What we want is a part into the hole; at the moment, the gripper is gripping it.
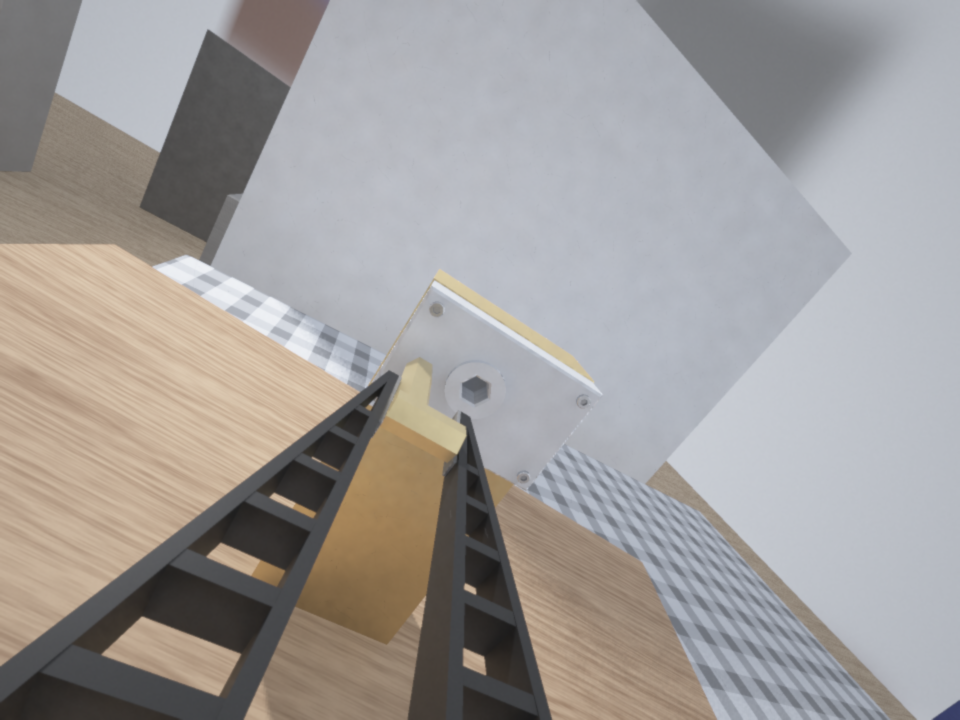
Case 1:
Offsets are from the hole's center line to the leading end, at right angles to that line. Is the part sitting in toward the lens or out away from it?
in
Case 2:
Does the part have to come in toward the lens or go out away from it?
out
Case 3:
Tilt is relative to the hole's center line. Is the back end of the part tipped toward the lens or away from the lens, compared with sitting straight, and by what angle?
Toward the lens, 3°
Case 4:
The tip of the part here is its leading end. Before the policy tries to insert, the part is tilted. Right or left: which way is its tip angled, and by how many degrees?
Left, 2 degrees
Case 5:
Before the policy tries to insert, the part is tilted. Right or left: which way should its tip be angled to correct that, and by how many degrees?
Right, 2 degrees
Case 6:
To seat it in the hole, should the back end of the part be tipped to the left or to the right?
left
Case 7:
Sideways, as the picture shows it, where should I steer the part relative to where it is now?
Further right
